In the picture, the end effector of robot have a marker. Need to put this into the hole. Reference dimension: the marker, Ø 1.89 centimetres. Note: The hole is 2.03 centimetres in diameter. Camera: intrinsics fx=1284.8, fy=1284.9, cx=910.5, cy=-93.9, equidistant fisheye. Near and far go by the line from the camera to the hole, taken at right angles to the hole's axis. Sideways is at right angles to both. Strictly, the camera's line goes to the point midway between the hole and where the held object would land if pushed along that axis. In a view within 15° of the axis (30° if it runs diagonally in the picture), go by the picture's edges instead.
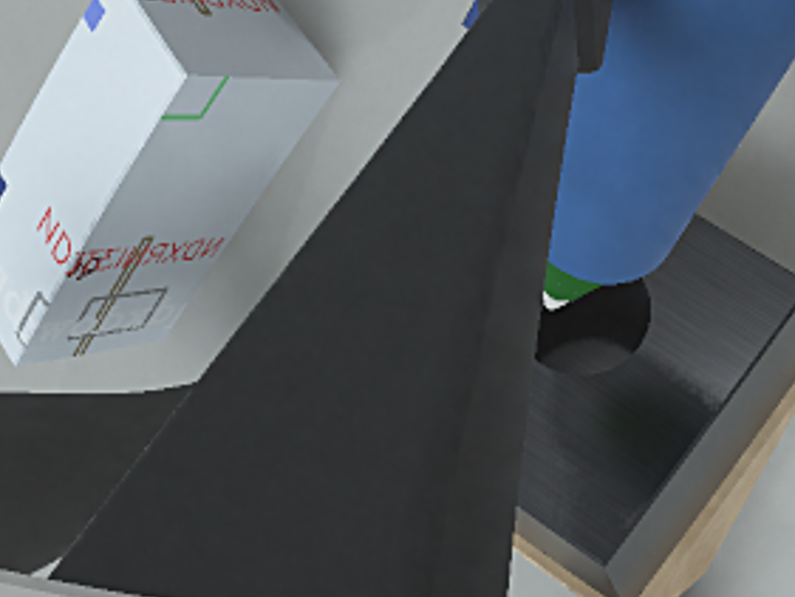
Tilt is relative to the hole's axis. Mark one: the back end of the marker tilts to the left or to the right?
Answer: right
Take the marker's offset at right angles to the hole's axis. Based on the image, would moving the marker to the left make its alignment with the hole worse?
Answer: Yes
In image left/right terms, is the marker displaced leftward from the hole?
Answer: Yes
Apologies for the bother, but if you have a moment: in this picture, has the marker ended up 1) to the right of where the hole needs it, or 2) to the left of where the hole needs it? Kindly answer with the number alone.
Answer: 2
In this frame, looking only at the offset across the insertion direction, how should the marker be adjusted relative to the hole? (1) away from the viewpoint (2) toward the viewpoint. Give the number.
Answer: 1
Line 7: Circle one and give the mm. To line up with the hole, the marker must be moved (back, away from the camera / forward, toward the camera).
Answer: Back, away from the camera, 4.7 mm
